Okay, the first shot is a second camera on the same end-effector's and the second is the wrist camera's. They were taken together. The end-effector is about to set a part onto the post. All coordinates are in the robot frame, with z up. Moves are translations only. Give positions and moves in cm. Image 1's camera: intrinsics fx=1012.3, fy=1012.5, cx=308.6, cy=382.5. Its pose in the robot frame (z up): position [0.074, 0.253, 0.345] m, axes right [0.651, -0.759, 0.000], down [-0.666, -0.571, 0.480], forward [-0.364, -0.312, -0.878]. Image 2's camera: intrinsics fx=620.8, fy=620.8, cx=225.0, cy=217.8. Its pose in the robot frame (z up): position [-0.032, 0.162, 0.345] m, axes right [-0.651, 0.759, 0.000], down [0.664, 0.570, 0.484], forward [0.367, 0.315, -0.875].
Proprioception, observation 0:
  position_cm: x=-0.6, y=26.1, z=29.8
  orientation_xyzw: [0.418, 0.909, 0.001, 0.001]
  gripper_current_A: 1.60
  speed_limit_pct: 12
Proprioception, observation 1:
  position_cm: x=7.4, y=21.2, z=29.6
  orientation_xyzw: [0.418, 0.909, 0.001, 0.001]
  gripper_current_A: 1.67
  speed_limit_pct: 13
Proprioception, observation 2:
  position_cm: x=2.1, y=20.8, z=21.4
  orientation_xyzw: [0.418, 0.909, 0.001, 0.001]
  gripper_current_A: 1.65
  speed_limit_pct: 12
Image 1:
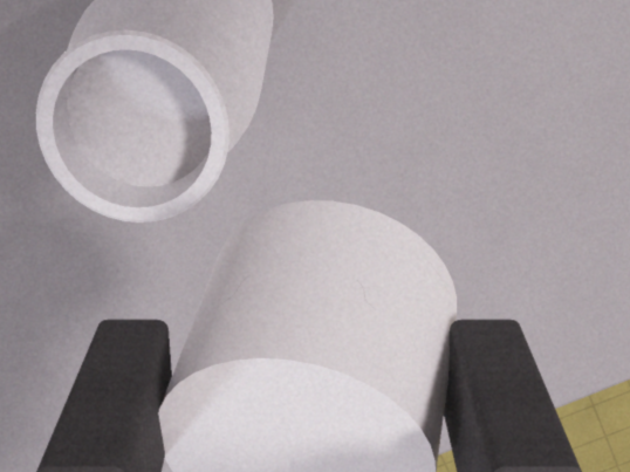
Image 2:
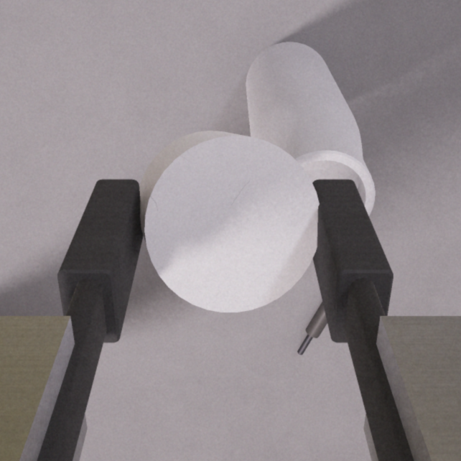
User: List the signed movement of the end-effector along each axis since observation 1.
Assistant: x=-5.3, y=-0.4, z=-8.2
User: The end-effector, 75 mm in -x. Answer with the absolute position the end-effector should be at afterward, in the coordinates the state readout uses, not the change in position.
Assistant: x=-5.4, y=20.8, z=21.4
